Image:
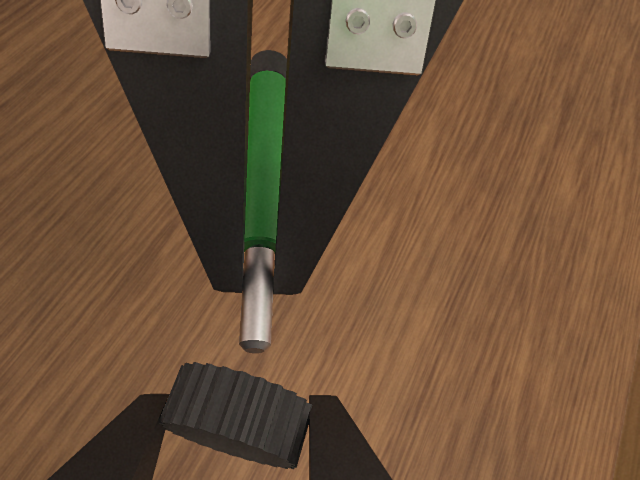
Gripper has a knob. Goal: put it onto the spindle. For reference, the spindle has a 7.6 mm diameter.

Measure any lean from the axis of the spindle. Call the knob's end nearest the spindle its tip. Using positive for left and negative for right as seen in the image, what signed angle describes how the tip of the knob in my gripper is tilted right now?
-16°
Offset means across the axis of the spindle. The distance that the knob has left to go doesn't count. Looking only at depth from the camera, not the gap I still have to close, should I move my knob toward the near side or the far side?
Toward the near side.
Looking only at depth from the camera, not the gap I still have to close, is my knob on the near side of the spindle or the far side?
It's on the far side.
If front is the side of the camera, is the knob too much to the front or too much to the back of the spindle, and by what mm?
Too much to the back, 9.8 mm.
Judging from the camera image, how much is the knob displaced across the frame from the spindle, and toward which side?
1.3 mm toward the left
